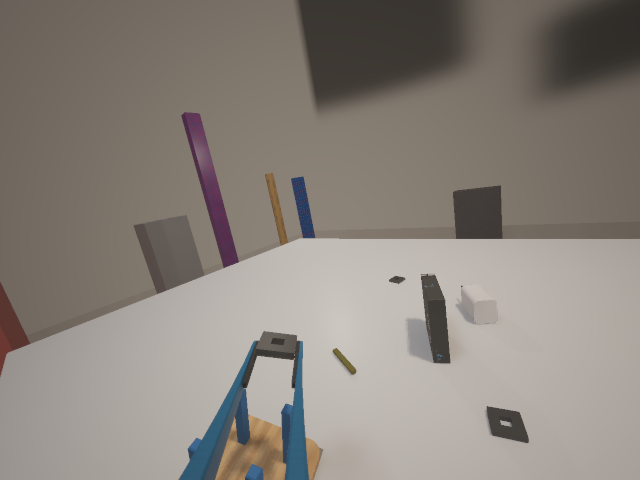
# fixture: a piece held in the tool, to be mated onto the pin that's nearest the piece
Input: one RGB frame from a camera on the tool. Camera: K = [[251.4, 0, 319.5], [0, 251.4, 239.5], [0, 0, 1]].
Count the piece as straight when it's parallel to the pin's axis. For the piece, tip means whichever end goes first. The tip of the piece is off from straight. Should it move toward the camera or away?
away
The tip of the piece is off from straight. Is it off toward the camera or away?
toward
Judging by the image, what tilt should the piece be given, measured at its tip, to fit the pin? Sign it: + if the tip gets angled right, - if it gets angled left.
9°
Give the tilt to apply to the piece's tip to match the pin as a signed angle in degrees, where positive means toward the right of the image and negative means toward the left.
+9°
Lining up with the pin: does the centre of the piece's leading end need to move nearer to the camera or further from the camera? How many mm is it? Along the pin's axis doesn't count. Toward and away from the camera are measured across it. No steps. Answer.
4.3 mm further
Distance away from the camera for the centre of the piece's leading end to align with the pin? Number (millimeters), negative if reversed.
4.3
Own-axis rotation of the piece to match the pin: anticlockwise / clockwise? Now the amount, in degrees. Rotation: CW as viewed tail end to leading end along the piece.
21° clockwise
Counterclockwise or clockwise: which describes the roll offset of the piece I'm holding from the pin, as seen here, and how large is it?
Counterclockwise, 21°.
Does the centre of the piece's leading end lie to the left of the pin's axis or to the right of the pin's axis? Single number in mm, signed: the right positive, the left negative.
-5.6
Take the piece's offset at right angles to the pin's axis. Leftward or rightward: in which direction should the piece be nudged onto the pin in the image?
Rightward
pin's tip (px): (287, 408)
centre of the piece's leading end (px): (277, 348)
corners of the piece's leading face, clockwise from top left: (262, 337), (296, 341), (293, 360), (254, 355)
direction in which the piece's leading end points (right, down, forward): [-0.14, 0.99, 0.08]
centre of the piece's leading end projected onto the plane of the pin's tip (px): (279, 414)
